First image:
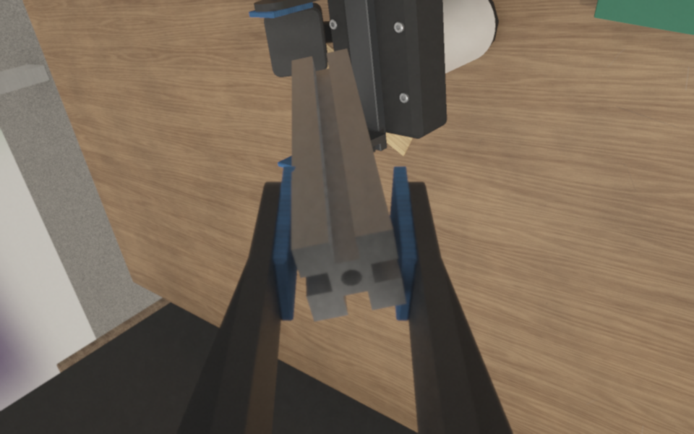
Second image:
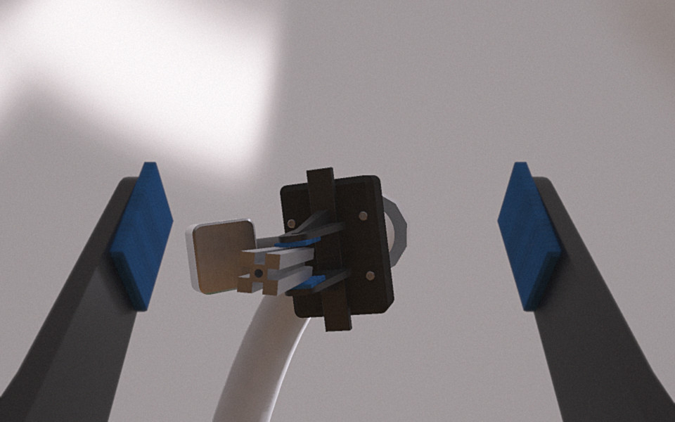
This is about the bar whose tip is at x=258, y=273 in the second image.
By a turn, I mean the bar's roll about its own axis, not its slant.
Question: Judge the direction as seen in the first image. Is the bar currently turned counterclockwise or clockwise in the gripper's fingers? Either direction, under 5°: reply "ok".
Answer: counterclockwise
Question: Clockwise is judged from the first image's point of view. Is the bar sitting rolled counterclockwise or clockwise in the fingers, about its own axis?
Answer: counterclockwise
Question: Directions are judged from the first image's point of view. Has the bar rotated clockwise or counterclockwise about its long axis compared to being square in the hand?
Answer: counterclockwise
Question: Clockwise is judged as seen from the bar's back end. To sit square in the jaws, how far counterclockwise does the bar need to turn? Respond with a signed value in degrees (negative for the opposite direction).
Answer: -11
